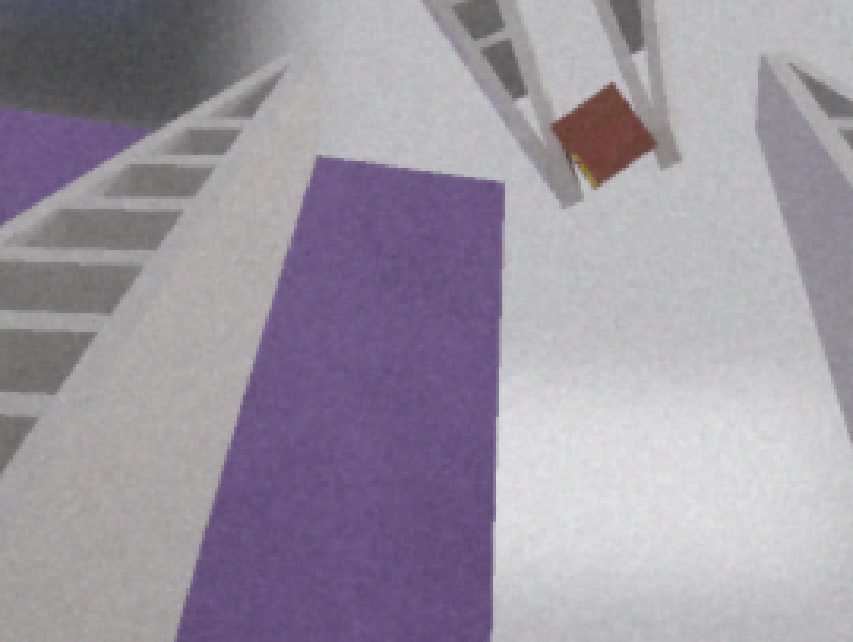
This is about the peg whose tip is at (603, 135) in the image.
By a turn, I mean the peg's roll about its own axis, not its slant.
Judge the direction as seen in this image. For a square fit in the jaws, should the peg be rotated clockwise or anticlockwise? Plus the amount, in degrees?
14 degrees clockwise
